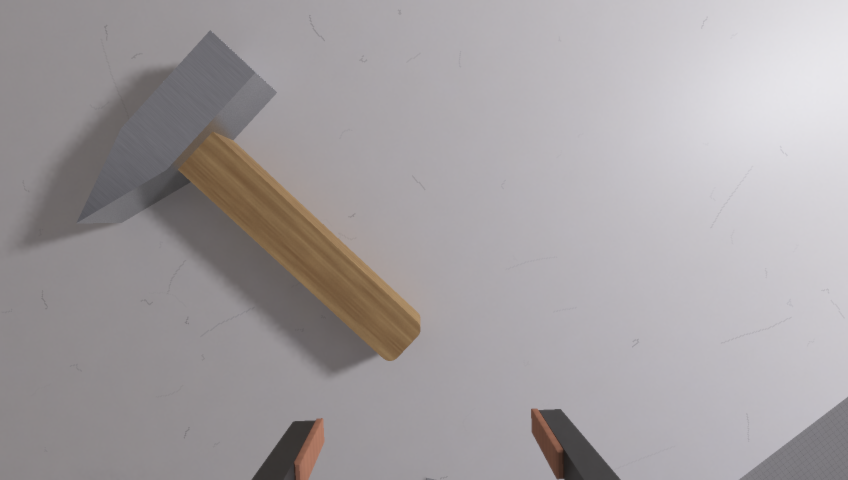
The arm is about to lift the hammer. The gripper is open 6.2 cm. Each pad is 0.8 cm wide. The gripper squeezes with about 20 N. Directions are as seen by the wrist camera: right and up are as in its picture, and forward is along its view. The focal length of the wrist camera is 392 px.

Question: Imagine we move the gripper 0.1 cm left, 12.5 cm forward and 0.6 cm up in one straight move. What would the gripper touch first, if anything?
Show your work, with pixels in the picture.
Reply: Path of the gripper's tip: [427, 424] to [423, 320]
Height above the table: 11.8 cm to -0.7 cm
After 9.5 cm, a finger hits the hammer at [363, 330].
Answer: The hammer

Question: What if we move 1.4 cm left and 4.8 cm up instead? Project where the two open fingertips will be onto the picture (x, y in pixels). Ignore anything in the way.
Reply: [275, 270] and [482, 261]

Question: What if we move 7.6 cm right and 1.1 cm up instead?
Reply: [579, 393] and [784, 383]

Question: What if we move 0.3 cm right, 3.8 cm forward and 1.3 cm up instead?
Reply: [355, 351] and [511, 344]
